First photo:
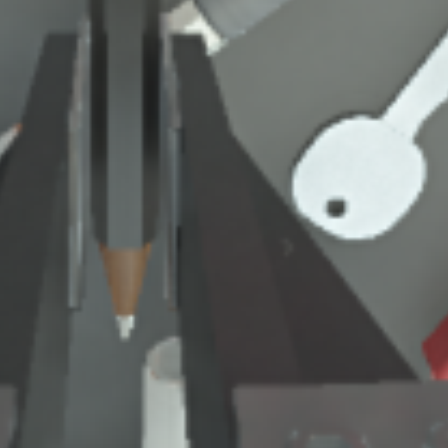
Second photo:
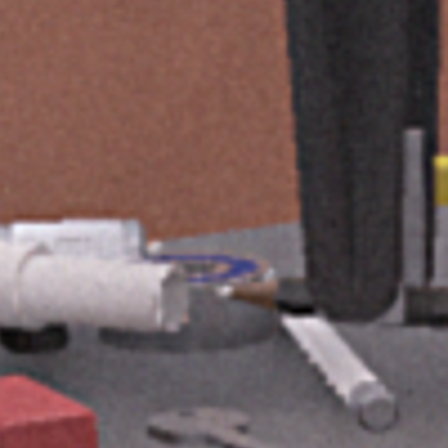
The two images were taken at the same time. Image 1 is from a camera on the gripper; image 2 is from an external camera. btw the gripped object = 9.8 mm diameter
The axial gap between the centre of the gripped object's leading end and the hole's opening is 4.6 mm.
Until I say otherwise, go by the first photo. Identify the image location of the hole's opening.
(195, 360)

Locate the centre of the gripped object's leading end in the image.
(124, 336)

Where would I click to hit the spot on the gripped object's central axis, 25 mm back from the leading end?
(124, 194)

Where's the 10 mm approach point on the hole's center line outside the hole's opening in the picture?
(198, 307)

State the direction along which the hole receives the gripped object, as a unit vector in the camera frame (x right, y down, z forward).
[-0.01, 0.95, 0.33]

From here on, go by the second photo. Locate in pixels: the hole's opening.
(174, 299)

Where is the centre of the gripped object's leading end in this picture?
(216, 291)

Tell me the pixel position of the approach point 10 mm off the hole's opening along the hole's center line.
(211, 302)

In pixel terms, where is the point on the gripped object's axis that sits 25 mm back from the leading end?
(310, 298)

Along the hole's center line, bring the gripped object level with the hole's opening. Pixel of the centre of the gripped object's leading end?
(199, 289)

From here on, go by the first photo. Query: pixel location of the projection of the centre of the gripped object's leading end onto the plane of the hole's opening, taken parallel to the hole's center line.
(124, 361)

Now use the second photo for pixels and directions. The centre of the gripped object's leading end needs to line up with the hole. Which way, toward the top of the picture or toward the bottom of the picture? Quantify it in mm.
2.7 mm down

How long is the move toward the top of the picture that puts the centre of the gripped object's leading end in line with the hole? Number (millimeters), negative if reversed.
-2.7

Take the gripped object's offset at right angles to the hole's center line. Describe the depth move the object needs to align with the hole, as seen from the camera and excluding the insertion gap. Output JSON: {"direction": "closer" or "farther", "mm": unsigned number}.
{"direction": "closer", "mm": 10.8}
